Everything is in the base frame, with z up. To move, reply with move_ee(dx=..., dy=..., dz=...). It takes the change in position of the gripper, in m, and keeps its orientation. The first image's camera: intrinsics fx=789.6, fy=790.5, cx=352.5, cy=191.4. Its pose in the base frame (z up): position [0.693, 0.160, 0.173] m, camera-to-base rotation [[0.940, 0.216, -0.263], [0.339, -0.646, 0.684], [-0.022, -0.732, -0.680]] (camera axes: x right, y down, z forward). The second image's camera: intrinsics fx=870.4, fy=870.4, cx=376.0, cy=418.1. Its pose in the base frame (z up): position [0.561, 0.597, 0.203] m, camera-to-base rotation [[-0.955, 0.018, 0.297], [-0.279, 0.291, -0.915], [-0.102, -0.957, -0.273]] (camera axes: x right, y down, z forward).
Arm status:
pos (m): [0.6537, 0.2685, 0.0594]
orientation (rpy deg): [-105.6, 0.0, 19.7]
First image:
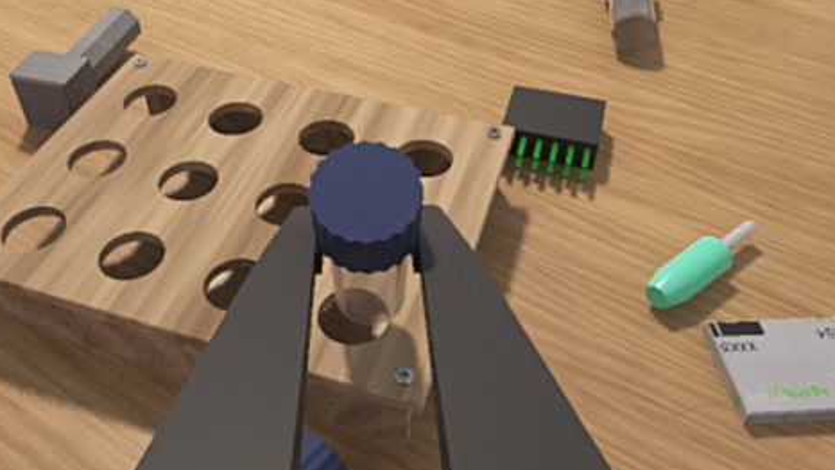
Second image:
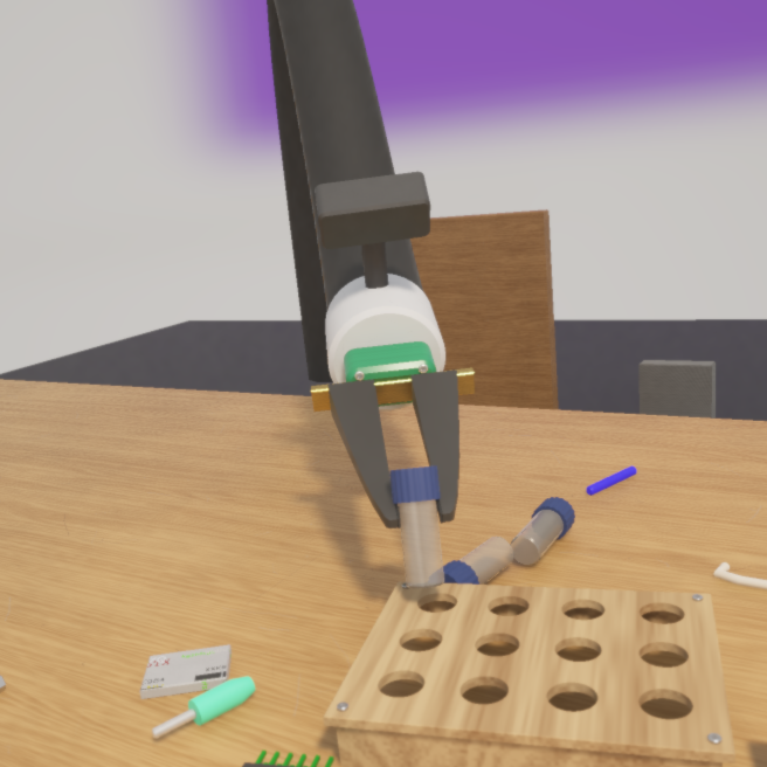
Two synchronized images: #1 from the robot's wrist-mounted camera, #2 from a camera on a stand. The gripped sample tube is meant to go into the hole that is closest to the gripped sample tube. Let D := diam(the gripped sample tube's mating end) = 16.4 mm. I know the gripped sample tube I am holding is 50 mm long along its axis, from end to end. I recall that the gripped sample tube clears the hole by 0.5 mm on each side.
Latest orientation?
[-105.6, 0.0, 19.7]
